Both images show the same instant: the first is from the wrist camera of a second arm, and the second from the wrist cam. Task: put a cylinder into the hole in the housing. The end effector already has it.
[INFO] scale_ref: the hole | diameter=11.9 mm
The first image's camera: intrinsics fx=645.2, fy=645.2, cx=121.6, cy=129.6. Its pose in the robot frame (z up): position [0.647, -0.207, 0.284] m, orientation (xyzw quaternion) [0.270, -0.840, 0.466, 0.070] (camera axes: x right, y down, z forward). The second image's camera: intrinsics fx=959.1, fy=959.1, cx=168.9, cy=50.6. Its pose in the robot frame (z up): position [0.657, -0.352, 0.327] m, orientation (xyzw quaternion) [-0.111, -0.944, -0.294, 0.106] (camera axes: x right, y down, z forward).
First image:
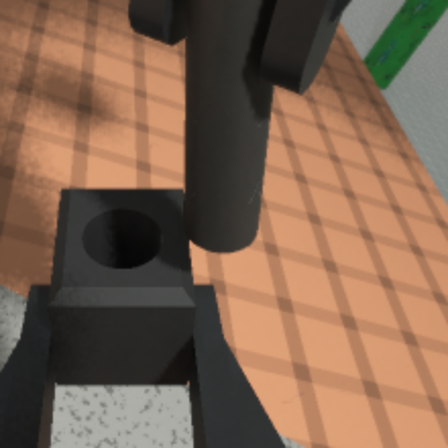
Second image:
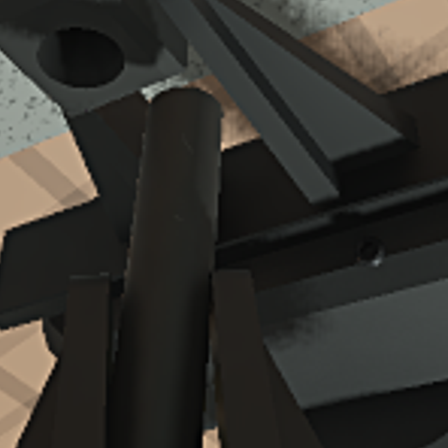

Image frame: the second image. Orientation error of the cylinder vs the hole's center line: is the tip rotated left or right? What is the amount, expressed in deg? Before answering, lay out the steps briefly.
Tip at x=186, y=103
30 mm back along its center line: x=165, y=319
If it were straight, that would be at x=178, y=317
The difference has a component of 12.8 px left
At about 9.39 px/mm, that's 12.8 / 9.39 = 1.4 mm
Its tail end leans asin(1.4 / 30) = 3° that way, so its tip points right
Final answer: Right, 3°

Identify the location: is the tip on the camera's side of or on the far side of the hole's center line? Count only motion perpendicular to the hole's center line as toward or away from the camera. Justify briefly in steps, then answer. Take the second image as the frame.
The second image: tip at x=186, y=103, hole at x=80, y=59
The first image: tip at x=220, y=232, hole at x=122, y=237
Let g be the gap along the axis, d the offset away from the second image's camera, and s the offset to the right in the second image
s ≈ 14.3 mm
In the second image it looks 3.8 mm out along the axis: 0.73 g + 0.68 d - 0.05 s = 3.8
In the first image it looks 0.7 mm out along the axis: 0.68 g - 0.59 d - 0.44 s = 0.7
Solving: g = 8.3 mm, d = -2.3 mm
Final answer: Camera's side

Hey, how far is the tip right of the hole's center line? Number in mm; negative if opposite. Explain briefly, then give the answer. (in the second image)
Tip at x=186, y=103, hole at x=80, y=59
Gap along the axis ≈ 8.3 mm
Pushed straight in, it lands at x=188, y=56
Its miss has a component of 106.6 px right
Scale that way ≈ 7.44 px/mm
Offset = 106.6 / 7.44 = 14.3 mm
Final answer: +14.3
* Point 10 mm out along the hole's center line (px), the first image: x=122, y=187
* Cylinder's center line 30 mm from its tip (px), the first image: x=232, y=28
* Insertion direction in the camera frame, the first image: [0.00, 0.79, 0.61]
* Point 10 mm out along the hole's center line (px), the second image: x=72, y=115
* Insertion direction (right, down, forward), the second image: [0.04, -0.72, 0.69]
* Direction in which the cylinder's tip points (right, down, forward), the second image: [0.09, -0.73, 0.68]
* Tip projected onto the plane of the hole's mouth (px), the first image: x=214, y=273
